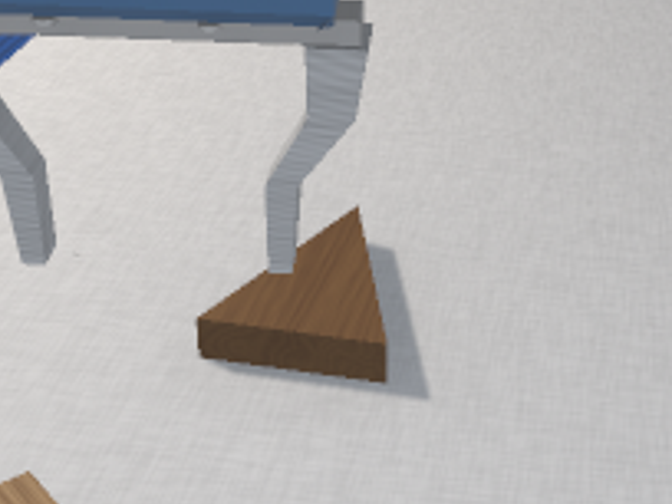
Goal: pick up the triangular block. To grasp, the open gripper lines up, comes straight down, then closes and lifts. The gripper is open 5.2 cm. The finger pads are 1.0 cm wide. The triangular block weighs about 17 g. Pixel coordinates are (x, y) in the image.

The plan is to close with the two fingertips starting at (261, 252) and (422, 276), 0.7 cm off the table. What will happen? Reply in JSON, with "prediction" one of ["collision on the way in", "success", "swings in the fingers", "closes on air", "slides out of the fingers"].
{"prediction": "success"}
